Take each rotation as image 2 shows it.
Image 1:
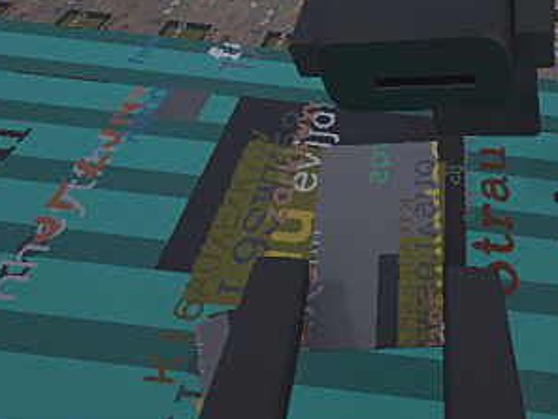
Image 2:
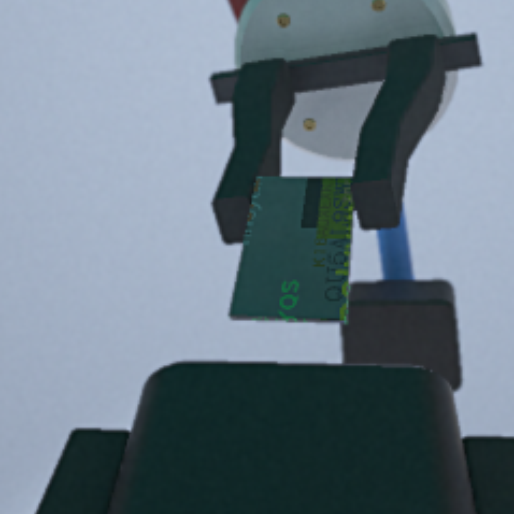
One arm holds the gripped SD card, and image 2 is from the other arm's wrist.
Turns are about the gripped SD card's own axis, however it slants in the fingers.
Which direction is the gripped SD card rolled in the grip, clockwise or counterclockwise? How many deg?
Clockwise, 7 degrees
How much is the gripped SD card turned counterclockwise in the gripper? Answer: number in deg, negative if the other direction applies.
-7
